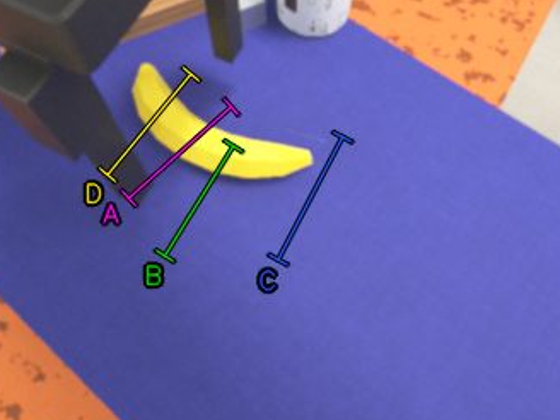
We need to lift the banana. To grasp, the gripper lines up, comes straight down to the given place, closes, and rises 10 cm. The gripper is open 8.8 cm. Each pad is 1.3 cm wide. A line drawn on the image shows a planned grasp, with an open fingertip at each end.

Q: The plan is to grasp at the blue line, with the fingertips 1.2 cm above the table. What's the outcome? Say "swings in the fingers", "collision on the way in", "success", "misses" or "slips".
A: misses
